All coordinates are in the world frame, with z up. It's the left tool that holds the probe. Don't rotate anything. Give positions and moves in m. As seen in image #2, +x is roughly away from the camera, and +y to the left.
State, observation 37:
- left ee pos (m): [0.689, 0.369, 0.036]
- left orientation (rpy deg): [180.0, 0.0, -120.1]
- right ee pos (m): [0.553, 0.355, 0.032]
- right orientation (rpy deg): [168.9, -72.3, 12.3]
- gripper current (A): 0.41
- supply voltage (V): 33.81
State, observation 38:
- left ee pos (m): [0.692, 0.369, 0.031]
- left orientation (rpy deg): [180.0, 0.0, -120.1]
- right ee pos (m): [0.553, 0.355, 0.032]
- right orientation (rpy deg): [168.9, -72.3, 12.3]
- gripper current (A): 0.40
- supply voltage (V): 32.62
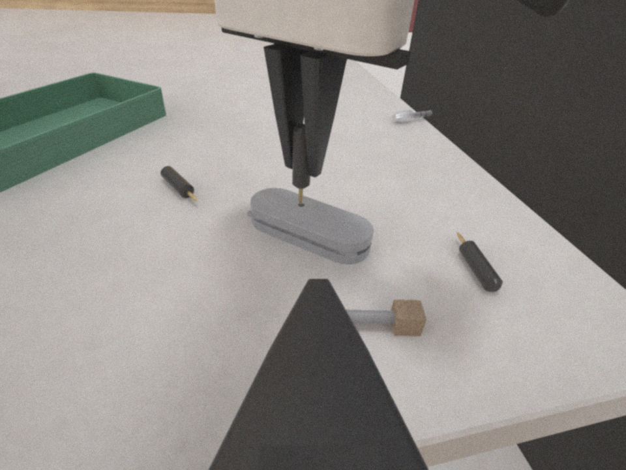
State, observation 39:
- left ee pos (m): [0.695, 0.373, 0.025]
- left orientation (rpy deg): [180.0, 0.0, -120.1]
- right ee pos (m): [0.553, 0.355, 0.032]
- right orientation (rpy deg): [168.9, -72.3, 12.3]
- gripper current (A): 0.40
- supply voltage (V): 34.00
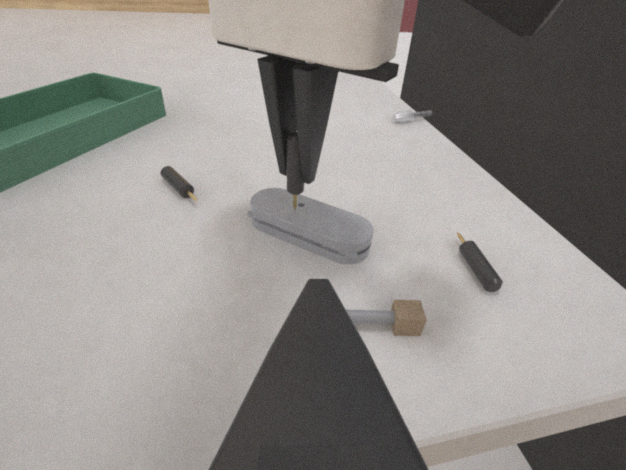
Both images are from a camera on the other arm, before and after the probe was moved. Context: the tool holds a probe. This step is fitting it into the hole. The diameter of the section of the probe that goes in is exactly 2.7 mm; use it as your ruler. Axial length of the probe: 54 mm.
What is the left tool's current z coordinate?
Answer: 0.025
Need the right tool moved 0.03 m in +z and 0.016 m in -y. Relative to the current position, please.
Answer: [0.000, -0.016, 0.030]
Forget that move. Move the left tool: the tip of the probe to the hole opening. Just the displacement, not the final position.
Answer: [0.008, -0.004, 0.000]
